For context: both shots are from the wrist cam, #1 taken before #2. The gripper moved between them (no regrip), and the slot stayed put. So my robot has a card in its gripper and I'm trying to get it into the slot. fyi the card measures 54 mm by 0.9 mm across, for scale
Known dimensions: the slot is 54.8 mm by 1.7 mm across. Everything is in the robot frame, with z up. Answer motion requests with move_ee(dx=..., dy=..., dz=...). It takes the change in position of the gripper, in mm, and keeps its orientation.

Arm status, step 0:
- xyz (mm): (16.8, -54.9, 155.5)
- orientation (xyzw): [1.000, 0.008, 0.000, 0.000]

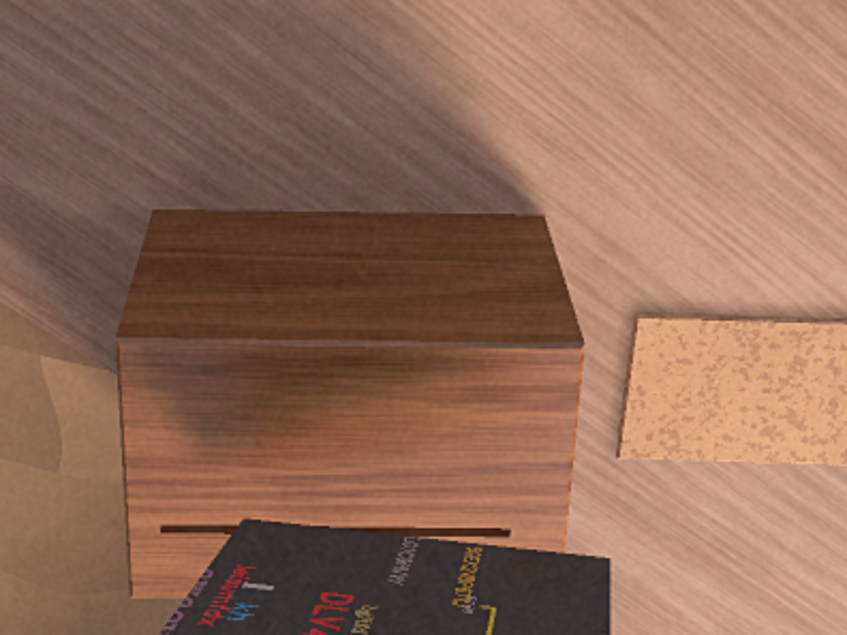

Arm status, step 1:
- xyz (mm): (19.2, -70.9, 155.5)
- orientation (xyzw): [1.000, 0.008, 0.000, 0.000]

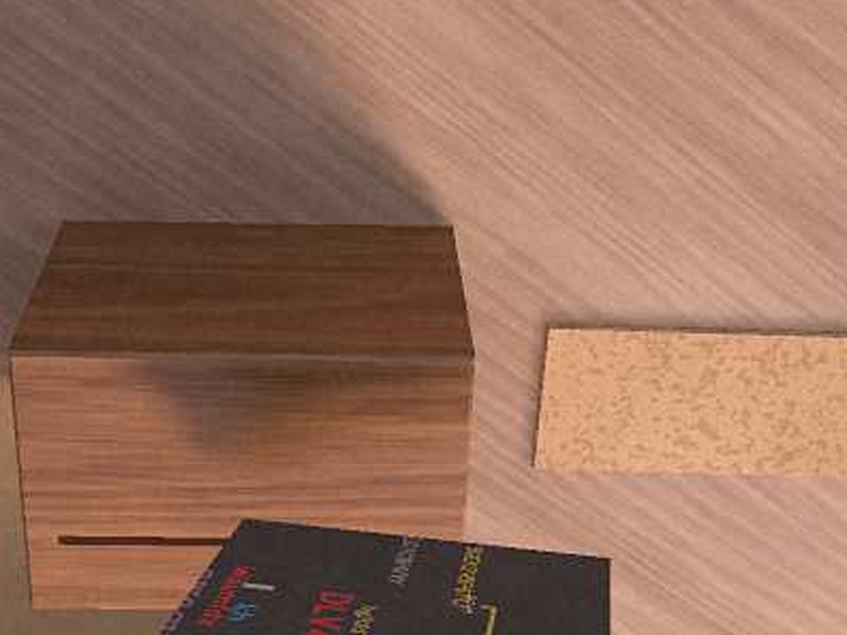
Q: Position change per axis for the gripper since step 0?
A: (2.4, -16.0, 0.0)

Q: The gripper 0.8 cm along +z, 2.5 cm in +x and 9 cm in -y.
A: move_ee(dx=25.0, dy=-90.0, dz=8.0)
